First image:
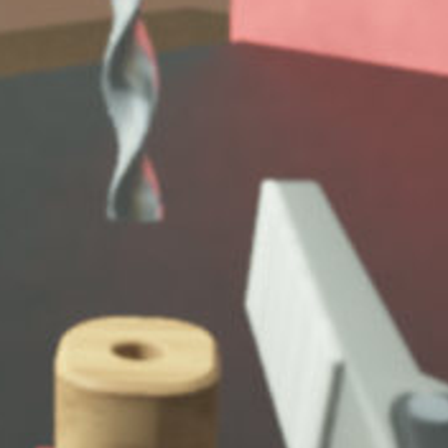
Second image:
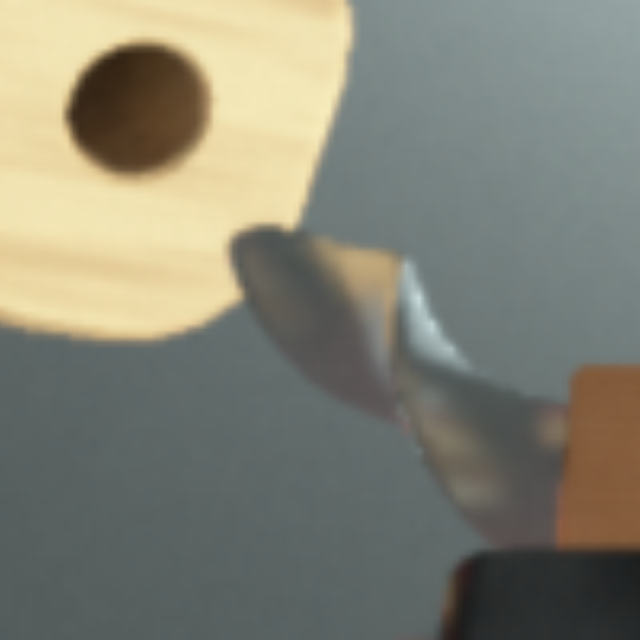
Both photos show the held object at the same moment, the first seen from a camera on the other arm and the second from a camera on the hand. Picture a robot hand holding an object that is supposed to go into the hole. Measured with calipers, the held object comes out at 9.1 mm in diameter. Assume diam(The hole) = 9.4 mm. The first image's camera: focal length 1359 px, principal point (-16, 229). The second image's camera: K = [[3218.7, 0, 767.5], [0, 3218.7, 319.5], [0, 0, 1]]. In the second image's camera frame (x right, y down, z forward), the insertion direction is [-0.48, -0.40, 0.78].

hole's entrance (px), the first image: (139, 349)
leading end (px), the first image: (135, 217)
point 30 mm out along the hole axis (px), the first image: (142, 186)
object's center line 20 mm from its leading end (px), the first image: (131, 104)
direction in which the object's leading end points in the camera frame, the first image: [0.07, 0.94, 0.32]
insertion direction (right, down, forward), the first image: [0.01, 0.95, 0.30]
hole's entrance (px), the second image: (137, 112)
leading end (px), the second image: (289, 260)
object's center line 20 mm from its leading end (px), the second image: (443, 390)
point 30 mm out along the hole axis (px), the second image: (308, 291)
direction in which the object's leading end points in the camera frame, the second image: [-0.54, -0.37, 0.76]
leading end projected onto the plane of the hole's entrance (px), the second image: (152, 117)
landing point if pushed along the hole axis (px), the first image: (132, 349)
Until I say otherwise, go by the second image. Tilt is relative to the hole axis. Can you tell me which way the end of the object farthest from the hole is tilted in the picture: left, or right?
Right
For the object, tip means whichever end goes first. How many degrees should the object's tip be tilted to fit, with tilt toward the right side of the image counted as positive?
3.5°
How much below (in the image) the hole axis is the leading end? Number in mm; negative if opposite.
1
